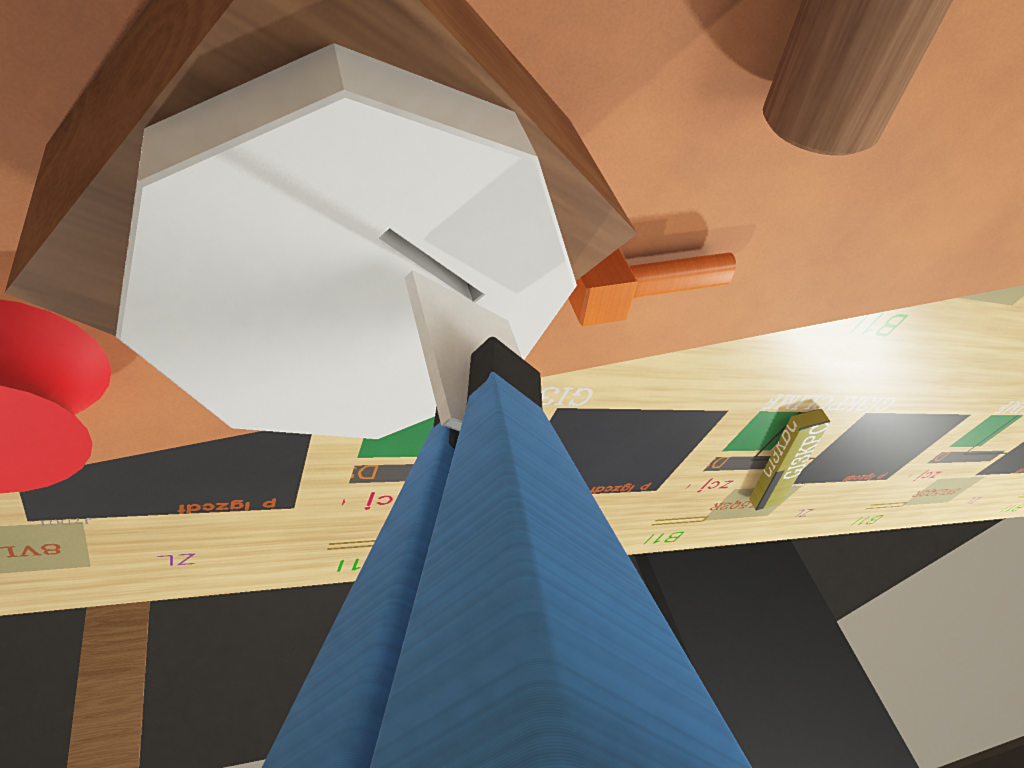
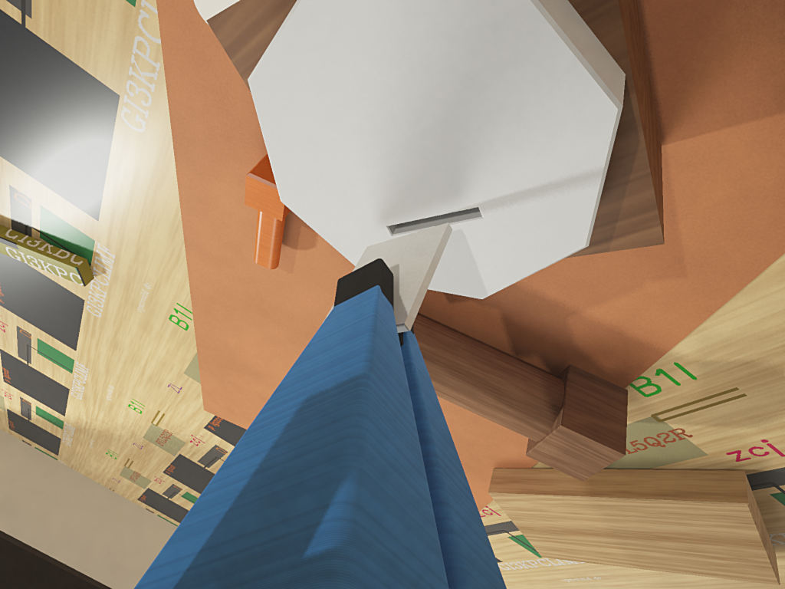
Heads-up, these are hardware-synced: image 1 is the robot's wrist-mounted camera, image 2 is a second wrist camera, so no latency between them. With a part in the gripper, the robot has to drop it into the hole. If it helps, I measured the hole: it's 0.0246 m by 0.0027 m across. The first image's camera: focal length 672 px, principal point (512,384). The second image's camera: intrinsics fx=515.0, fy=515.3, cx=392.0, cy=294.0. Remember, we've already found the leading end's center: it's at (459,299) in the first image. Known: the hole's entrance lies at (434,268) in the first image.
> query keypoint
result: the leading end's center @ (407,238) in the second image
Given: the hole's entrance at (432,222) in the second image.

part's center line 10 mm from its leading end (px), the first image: (471,339)
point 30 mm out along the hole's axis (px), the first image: (471,396)
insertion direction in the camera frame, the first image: [-0.26, -0.76, 0.60]
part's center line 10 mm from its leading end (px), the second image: (394,264)
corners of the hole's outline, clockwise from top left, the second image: (387,226), (478,207), (482,217), (392,235)
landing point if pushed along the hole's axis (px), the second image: (413,226)
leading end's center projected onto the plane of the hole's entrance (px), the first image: (453,282)

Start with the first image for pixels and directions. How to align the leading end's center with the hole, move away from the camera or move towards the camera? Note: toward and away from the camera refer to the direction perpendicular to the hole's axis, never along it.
towards

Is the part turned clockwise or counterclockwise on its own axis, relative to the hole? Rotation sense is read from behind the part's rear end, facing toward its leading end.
counterclockwise

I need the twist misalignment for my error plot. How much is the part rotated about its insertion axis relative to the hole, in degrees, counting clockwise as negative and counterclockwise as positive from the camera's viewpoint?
5°

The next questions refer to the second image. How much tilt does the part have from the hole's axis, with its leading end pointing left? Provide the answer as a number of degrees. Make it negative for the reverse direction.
0
